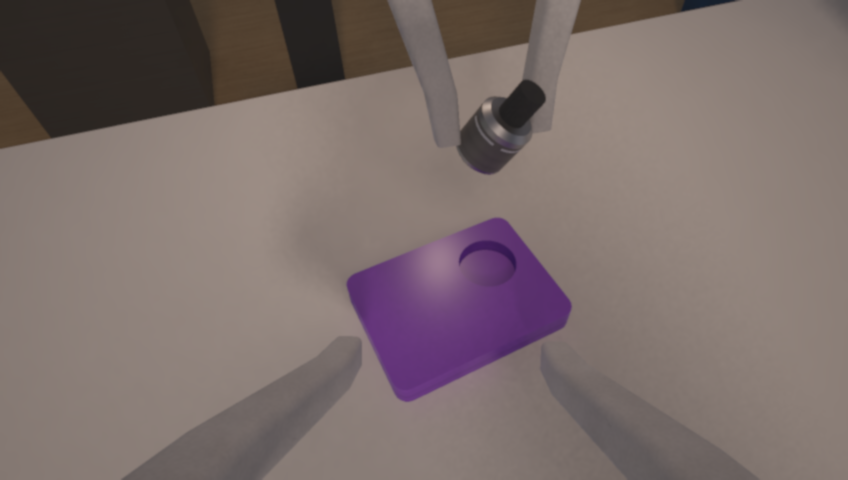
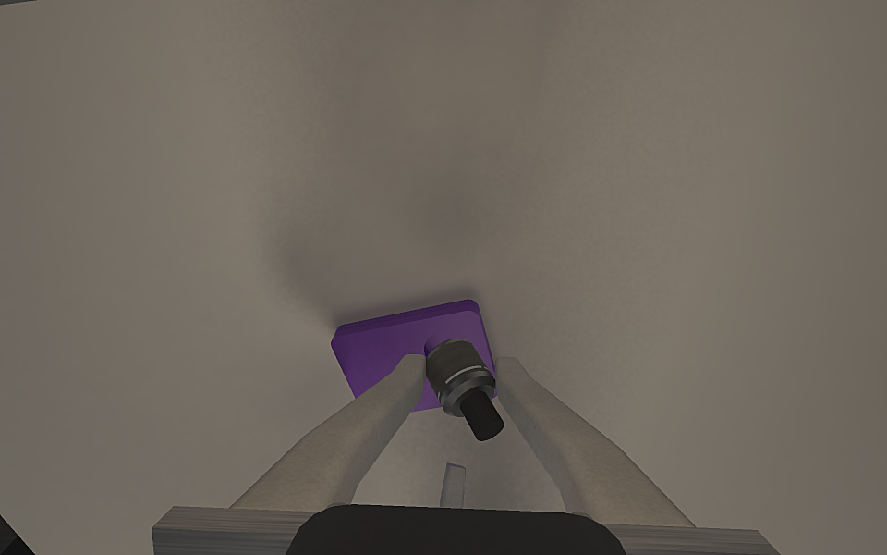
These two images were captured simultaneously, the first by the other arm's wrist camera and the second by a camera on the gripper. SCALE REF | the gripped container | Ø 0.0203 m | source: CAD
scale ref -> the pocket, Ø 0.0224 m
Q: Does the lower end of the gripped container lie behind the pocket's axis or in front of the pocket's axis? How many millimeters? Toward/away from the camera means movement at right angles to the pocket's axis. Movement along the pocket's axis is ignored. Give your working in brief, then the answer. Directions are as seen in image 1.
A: Image 1: leading end at [476, 154], pocket at [487, 262]
Image 2: leading end at [446, 354], pocket at [448, 350]
Let g be the gap along the axis, d the offset away from image 1's camera, and s the offset to the right in image 1
s ≈ -7.0 mm
In image 1 it looks 38.9 mm out along the axis: 0.6 g + 0.8 d + 0.02 s = 38.9
In image 2 it looks 1.6 mm out along the axis: 0.61 g - 0.77 d + 0.21 s = 1.6
Solving: g = 34.2 mm, d = 23.1 mm
Final answer: 23.1 mm behind
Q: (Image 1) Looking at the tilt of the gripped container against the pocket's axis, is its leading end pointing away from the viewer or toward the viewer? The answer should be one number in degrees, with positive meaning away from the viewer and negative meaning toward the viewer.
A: 4
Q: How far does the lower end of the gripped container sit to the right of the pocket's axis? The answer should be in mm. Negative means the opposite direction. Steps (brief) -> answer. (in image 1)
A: Leading end at [476, 154], pocket at [487, 262]
Gap along the axis ≈ 34.3 mm
Pushed straight in, it lands at [473, 217]
Its miss has a component of 17.4 px to the left
Scale that way ≈ 2.5 px/mm
Offset = 17.4 / 2.5 = 7.0 mm
Final answer: -7.0
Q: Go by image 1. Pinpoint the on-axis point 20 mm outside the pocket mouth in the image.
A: [490, 229]
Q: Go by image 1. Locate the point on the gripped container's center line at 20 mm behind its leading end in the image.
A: [508, 119]
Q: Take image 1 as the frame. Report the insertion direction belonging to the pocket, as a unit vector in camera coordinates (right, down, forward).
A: [0.03, 0.62, 0.78]
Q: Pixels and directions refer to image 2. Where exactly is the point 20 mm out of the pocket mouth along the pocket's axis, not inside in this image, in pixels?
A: [446, 379]
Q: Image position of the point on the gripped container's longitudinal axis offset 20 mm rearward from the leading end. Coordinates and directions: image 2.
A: [470, 397]
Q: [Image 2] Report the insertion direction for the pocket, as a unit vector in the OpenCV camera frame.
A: [0.05, -0.47, 0.88]
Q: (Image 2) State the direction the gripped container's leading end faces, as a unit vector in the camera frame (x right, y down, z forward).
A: [-0.41, -0.60, 0.68]
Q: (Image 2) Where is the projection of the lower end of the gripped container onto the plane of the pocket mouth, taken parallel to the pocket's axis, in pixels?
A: [449, 306]
